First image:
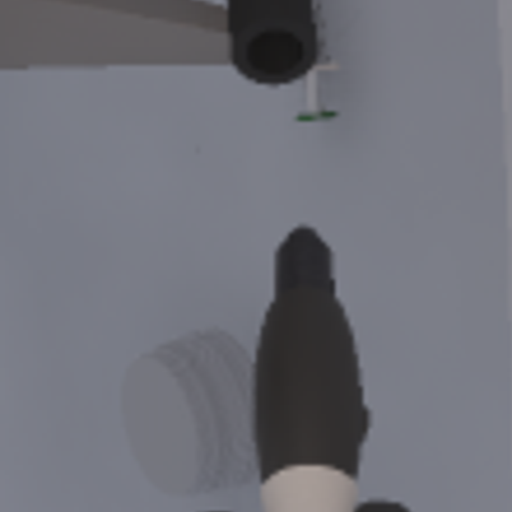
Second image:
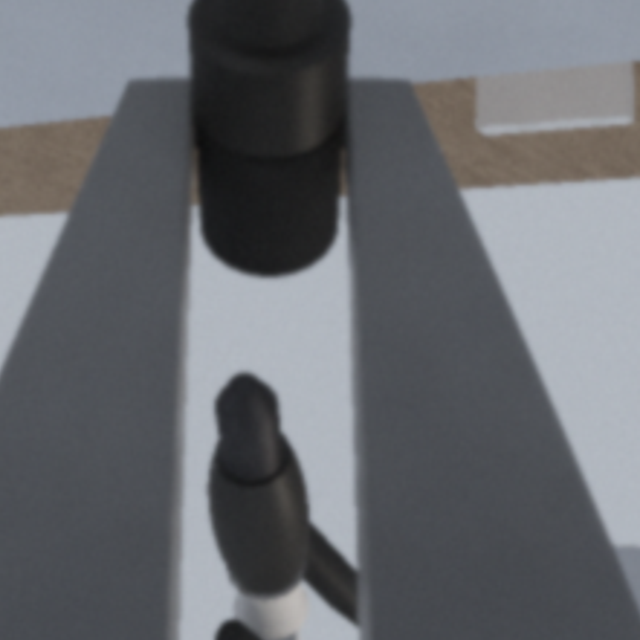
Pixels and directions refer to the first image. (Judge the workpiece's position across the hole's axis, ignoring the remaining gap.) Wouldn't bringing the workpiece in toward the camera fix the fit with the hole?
Yes

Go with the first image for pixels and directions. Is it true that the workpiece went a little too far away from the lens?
Yes

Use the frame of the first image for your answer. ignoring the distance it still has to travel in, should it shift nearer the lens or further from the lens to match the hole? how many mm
nearer the lens, 3.6 mm

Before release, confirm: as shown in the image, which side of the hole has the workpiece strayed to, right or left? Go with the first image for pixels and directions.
Right

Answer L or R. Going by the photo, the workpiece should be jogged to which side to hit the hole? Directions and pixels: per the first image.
L

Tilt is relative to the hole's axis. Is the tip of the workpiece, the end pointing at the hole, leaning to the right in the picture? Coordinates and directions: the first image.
Yes

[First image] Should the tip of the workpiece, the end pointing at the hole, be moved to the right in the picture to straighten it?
No

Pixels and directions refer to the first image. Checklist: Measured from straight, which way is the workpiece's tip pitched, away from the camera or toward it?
The tip is pitched 5° away from the camera.

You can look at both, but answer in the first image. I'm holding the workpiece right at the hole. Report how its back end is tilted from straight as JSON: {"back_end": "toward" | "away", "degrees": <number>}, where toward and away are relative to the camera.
{"back_end": "toward", "degrees": 5}
